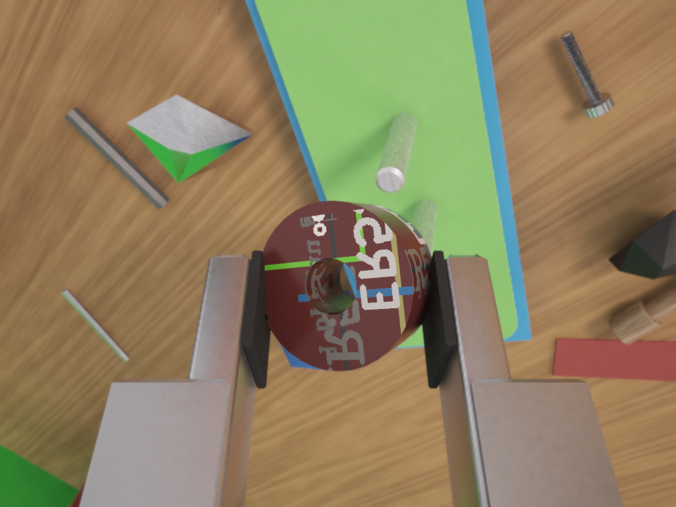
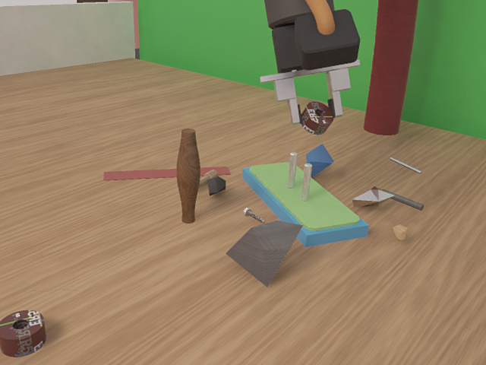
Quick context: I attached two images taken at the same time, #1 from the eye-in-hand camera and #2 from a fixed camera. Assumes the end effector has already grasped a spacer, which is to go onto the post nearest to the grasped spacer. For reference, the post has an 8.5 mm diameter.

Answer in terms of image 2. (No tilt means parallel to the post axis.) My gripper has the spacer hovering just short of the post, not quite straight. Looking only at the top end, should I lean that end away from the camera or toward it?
Away from the camera.

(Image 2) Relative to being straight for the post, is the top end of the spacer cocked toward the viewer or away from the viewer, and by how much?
Toward the viewer, 28.2°

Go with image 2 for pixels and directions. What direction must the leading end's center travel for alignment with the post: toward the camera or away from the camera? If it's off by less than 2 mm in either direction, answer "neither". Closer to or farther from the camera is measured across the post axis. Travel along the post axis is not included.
Away

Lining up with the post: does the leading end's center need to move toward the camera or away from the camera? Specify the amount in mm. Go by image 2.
3 mm away

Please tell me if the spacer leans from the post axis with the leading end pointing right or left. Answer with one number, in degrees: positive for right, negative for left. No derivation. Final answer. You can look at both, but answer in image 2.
-20.5
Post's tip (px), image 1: (389, 181)
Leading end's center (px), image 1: (362, 278)
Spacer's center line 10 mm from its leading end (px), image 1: (343, 283)
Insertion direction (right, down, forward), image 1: [0.21, -0.59, 0.78]
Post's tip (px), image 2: (308, 164)
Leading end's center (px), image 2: (313, 123)
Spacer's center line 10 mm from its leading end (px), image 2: (317, 117)
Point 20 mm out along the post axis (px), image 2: (310, 147)
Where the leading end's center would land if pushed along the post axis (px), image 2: (308, 165)
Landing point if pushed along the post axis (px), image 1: (391, 172)

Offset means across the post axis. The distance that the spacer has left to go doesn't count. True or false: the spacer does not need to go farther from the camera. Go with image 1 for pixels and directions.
False

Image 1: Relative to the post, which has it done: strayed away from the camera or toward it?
toward
